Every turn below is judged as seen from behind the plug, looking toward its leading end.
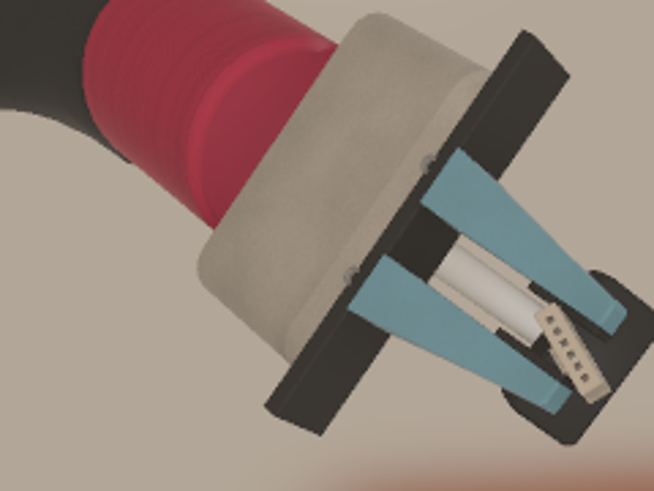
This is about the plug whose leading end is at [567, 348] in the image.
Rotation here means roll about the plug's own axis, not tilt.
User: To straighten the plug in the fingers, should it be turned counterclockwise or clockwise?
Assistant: clockwise
